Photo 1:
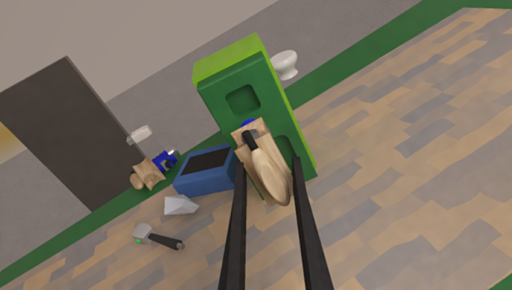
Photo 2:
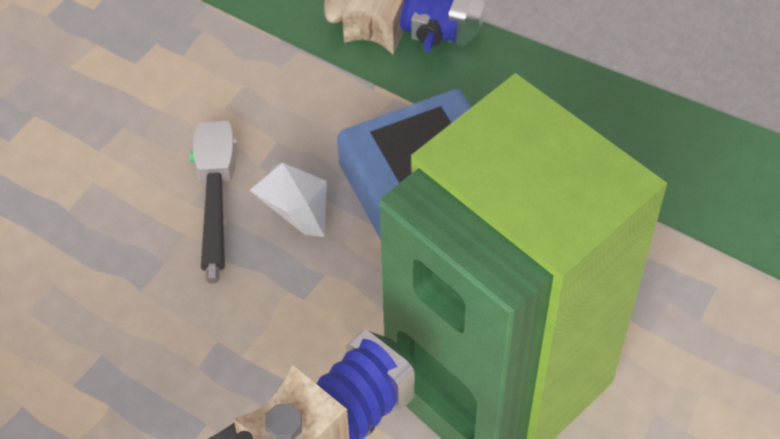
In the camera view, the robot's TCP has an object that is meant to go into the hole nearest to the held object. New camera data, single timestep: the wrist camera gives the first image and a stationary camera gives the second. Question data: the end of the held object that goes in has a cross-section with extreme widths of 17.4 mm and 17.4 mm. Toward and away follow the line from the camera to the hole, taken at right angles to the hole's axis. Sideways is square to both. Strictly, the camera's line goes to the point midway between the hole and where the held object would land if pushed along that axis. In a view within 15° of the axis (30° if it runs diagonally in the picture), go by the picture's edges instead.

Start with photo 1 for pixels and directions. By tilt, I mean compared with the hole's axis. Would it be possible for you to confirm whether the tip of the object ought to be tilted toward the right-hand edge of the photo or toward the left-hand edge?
It ought to be tilted toward the right-hand edge.

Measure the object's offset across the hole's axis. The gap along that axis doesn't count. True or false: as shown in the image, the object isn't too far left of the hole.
True

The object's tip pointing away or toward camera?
away

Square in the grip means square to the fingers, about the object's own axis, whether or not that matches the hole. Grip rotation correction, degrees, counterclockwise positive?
-22.9°

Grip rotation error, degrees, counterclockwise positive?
+22.9°

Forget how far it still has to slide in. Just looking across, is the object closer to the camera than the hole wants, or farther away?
farther away

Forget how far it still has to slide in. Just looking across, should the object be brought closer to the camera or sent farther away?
closer
